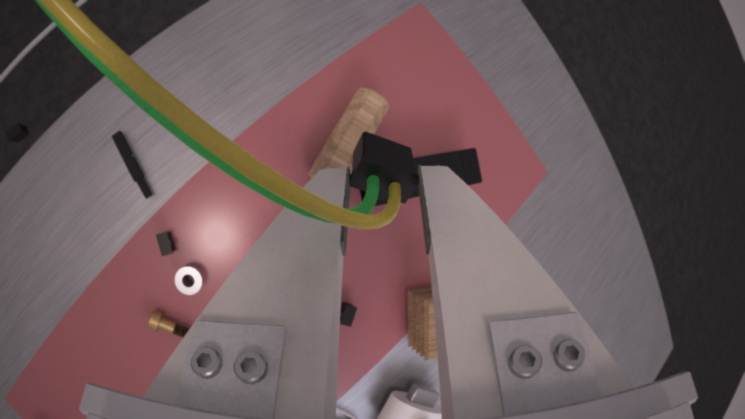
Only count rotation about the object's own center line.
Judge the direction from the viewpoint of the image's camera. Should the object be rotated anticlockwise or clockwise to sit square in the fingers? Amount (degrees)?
26 degrees anticlockwise
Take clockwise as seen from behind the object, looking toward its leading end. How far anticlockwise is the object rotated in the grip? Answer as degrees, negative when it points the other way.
-26
